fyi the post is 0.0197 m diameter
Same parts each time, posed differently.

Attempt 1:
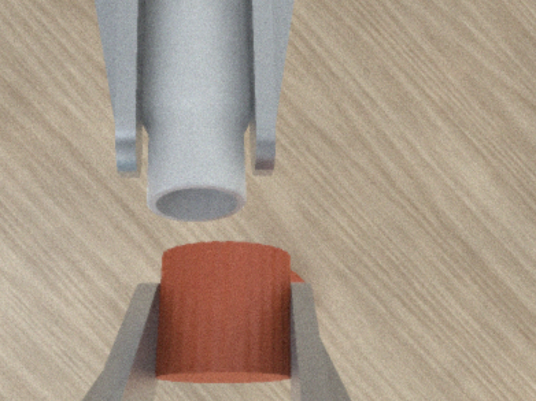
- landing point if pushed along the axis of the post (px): (225, 211)
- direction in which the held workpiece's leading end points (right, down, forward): [-0.01, -0.91, 0.40]

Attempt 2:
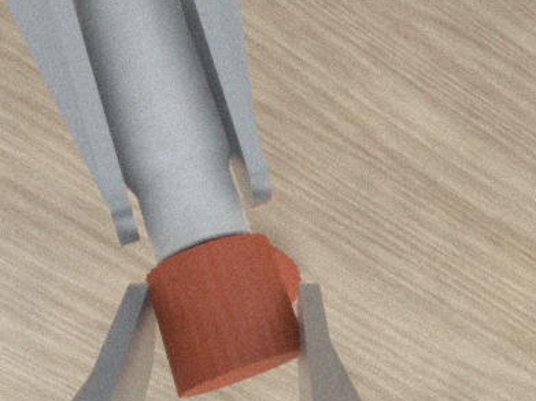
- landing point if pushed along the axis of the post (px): (205, 253)
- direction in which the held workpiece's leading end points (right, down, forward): [-0.34, -0.86, 0.37]

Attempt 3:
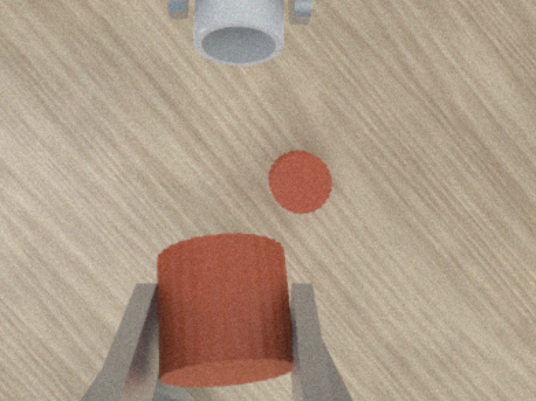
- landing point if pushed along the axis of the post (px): (226, 56)
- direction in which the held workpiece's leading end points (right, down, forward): [-0.10, -0.87, 0.48]

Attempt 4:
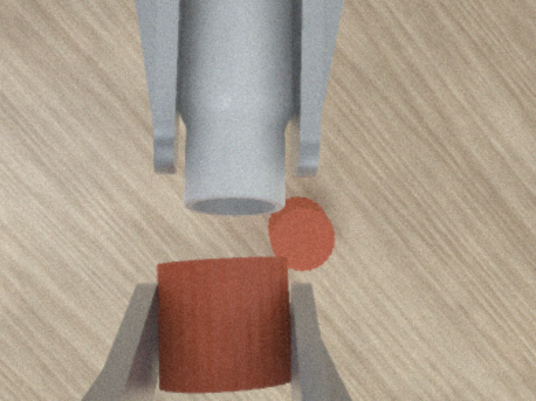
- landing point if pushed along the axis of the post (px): (223, 211)
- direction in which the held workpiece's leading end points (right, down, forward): [-0.06, -0.97, 0.23]

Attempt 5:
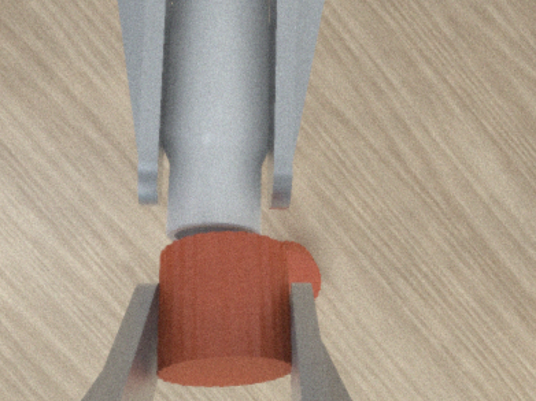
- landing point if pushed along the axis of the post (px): (224, 231)
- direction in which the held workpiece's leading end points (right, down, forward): [-0.06, -0.86, 0.51]

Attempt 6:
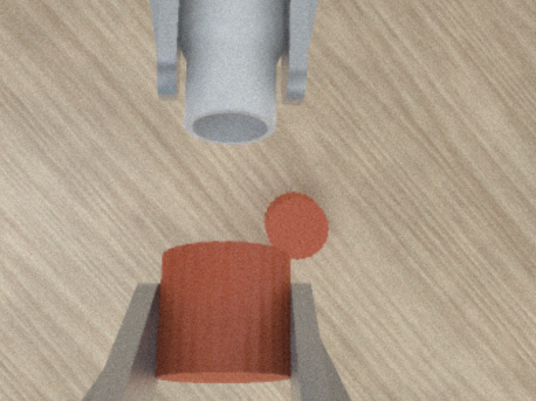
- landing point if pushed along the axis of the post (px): (229, 128)
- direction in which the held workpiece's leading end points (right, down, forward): [-0.01, -0.91, 0.40]

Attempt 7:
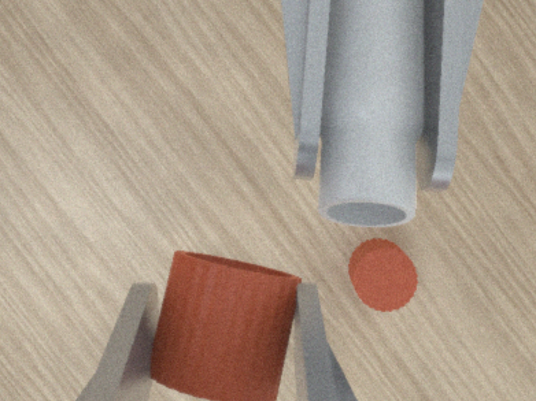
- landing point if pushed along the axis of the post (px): (244, 203)
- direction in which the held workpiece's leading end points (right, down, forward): [0.21, -0.97, 0.14]

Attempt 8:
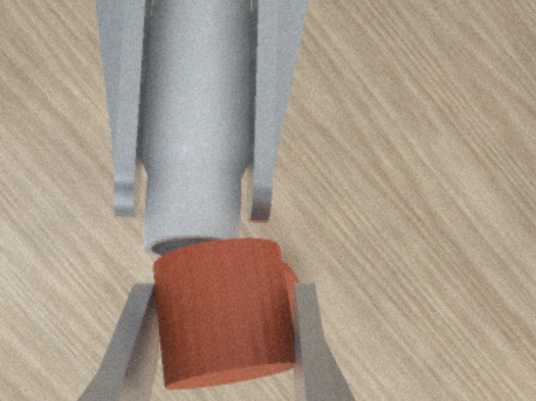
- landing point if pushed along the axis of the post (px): (217, 246)
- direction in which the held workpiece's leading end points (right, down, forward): [-0.17, -0.90, 0.41]
